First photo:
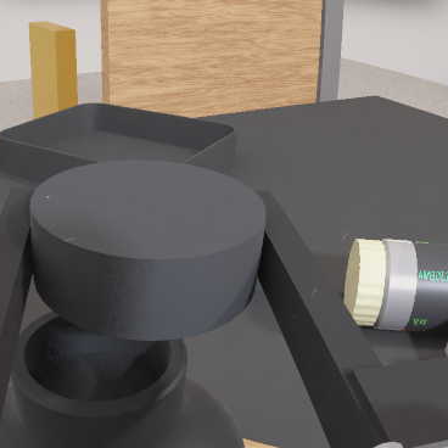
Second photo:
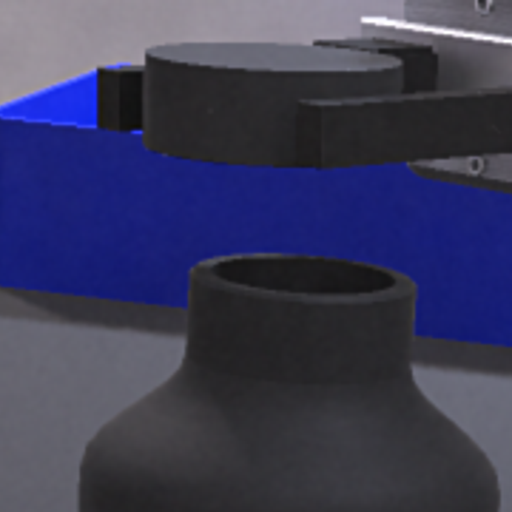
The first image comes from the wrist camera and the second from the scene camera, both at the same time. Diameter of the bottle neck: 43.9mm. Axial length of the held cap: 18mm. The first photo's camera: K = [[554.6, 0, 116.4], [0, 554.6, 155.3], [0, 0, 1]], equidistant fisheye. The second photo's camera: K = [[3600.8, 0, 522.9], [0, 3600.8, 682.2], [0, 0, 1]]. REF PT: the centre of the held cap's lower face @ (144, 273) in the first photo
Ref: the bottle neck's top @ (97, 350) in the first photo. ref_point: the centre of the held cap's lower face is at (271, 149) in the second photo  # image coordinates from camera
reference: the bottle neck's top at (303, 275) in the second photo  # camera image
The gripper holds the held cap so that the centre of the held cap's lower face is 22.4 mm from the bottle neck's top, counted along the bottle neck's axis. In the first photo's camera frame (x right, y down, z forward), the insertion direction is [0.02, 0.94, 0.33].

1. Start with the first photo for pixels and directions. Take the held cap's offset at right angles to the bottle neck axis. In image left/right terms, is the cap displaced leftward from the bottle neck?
No
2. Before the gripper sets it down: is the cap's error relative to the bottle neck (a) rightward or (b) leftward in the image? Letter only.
a
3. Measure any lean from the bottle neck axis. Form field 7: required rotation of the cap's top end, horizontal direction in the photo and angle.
Left, 2°
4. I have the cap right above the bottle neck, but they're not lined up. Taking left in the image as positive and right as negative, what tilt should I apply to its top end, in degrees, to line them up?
2°
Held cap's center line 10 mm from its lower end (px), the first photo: (146, 233)
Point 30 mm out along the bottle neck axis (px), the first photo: (92, 243)
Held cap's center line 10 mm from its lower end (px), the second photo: (273, 97)
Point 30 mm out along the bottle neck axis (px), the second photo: (313, 119)
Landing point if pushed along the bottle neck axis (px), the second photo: (264, 264)
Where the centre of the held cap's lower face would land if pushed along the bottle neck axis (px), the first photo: (143, 350)
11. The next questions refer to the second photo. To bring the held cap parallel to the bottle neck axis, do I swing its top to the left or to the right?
Right
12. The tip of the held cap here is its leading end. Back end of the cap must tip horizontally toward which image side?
Right
